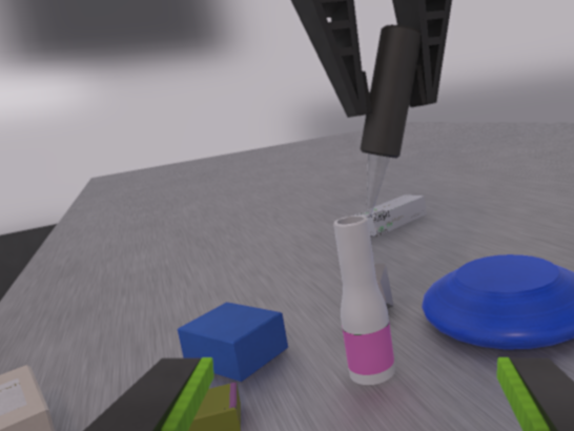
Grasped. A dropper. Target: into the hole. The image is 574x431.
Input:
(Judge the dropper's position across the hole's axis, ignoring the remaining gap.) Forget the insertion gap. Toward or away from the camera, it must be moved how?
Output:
Away from the camera
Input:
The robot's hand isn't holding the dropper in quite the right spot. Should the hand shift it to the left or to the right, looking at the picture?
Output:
It should shift it to the left.
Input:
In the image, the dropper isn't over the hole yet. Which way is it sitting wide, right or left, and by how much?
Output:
Right, 6.5 mm
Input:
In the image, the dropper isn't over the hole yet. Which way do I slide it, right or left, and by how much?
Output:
Left, 6.5 mm
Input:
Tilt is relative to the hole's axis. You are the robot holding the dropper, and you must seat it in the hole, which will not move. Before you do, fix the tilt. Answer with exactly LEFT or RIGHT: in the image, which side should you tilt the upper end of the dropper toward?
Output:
LEFT
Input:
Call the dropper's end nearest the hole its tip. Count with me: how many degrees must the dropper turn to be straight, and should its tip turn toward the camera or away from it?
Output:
6 degrees, away from the camera.
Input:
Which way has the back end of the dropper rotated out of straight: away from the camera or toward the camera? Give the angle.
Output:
Away from the camera, 6°
